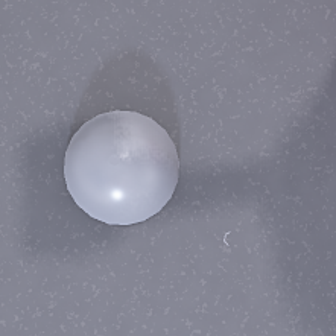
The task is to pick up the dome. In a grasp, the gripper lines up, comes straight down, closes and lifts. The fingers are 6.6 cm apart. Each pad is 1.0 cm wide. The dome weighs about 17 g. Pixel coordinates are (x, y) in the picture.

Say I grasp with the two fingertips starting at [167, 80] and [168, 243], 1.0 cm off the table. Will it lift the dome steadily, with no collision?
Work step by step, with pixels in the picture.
Way in: clear.
The fingers overlap it by 0.8 cm from their tips.
They meet a corner or a slope.
That's too steep for friction to hold.
Answer: No.
